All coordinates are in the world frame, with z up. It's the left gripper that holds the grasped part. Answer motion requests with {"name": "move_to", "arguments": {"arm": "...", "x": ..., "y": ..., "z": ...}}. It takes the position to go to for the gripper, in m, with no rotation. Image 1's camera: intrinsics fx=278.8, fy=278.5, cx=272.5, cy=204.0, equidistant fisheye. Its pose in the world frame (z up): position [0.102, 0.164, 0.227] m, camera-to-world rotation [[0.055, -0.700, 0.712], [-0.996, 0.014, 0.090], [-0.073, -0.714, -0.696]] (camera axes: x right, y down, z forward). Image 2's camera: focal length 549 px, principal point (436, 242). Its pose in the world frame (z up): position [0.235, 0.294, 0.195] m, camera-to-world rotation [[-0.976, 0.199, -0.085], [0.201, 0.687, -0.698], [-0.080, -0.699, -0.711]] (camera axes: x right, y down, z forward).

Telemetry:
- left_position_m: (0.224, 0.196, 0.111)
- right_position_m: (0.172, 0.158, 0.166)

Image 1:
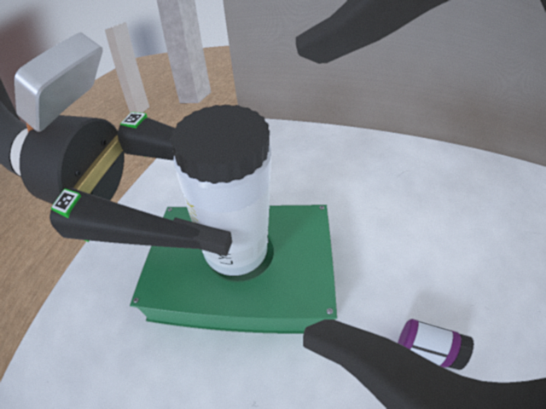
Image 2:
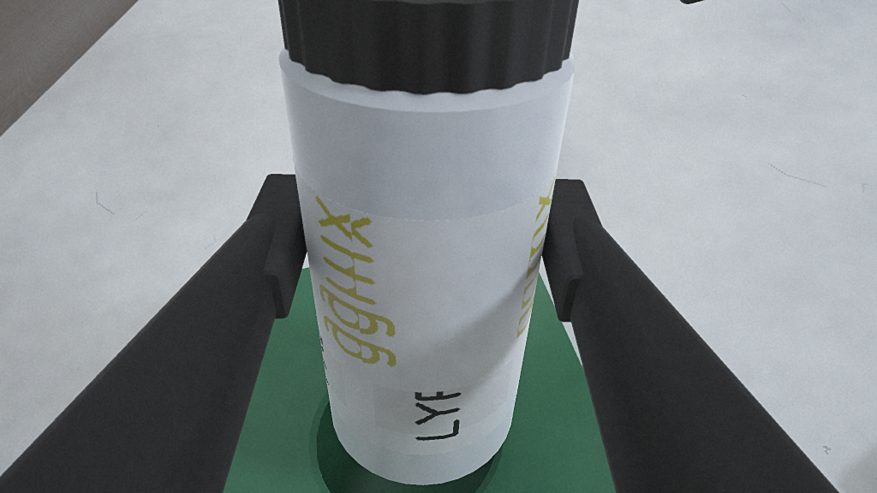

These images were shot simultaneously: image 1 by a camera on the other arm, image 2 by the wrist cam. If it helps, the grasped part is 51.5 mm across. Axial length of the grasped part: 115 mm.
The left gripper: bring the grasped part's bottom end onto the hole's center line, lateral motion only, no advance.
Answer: {"name": "move_to", "arguments": {"arm": "left", "x": 0.231, "y": 0.194, "z": 0.111}}
